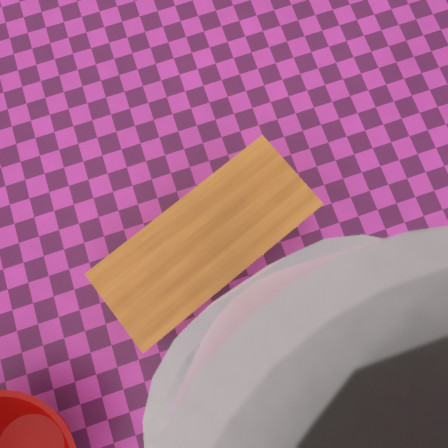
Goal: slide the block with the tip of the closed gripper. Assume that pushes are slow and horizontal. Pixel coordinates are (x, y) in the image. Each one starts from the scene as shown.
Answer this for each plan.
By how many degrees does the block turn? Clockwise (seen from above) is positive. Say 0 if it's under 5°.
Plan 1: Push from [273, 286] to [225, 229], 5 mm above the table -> -22
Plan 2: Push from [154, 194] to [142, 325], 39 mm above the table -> -32
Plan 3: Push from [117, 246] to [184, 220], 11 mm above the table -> 0
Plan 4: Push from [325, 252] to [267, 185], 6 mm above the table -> -27
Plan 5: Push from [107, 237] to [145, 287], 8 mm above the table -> -20
